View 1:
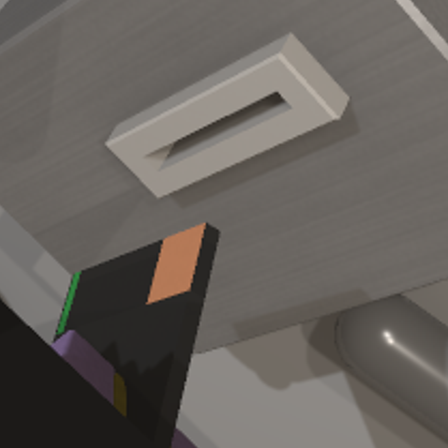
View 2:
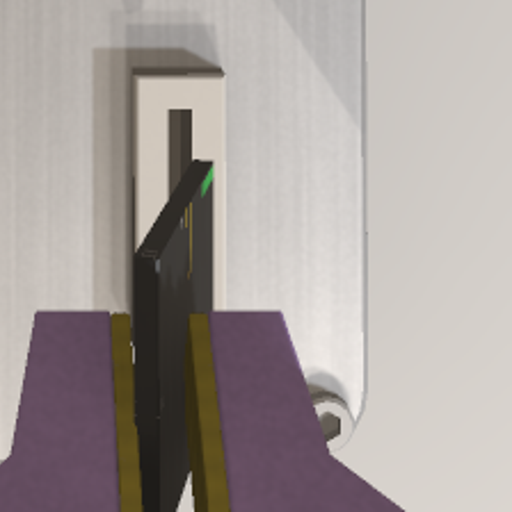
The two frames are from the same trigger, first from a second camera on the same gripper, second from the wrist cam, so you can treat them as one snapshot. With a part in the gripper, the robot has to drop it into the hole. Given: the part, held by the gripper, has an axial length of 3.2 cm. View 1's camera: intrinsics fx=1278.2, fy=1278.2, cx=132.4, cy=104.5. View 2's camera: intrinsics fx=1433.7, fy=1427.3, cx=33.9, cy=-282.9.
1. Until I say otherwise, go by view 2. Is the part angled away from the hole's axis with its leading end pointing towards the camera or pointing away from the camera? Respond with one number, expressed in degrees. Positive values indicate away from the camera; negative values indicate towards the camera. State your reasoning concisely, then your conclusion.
Leading end at [203, 278]
30 mm back along its center line: [150, 398]
If it were straight, that would be at [249, 412]
The difference has a component of 38.7 px towards the camera
At about 12.37 px/mm, that's 38.7 / 12.37 = 3.1 mm
Its back end leans asin(3.1 / 30) = 6° that way, so its leading end points away from the camera
Answer: 6
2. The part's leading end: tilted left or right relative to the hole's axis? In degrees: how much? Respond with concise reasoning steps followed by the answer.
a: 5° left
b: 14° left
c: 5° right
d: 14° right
Leading end at [203, 278]
30 mm back along its center line: [150, 398]
If it were straight, that would be at [249, 412]
The difference has a component of 89.5 px left
At about 12.27 px/mm, that's 89.5 / 12.27 = 7.3 mm
Its back end leans asin(7.3 / 30) = 14° that way, so its leading end points right
Answer: d
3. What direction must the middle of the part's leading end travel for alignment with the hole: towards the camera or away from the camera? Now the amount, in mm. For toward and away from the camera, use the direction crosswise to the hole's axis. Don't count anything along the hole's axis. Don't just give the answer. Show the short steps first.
View 2: leading end at [203, 278], hole at [180, 215]
View 1: leading end at [142, 252], hole at [213, 133]
Let g be the gap along the axis, d the offset away from view 2's camera, and s the offset to the right in view 2
s ≈ 0.2 mm
In view 2 it looks 6.4 mm out along the axis: 0.32 g + 0.95 d = 6.4
In view 1 it looks 15.4 mm out along the axis: 0.75 g - 0.66 d - 0.07 s = 15.4
Solving: g = 20.4 mm, d = -0.1 mm
Answer: away, 0.1 mm
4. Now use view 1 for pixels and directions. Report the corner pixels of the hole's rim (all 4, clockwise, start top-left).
[142, 156], [276, 91], [292, 108], [157, 172]
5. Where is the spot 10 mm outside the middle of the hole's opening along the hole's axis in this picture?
[181, 189]
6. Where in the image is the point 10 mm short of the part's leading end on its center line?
[121, 333]
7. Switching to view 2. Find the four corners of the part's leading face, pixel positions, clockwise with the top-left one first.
[193, 158], [213, 160], [214, 399], [193, 396]
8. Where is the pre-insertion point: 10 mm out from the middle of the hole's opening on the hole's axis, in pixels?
[190, 244]
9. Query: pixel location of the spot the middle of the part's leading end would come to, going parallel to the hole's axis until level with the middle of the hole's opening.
[182, 214]
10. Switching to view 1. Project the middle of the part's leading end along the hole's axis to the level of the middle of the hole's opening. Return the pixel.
[211, 133]
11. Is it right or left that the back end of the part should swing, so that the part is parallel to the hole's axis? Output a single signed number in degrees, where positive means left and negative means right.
13
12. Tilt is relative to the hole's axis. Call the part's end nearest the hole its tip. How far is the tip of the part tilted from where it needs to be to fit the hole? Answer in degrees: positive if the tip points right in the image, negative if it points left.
-13°
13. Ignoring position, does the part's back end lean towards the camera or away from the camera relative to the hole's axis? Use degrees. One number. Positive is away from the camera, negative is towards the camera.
8
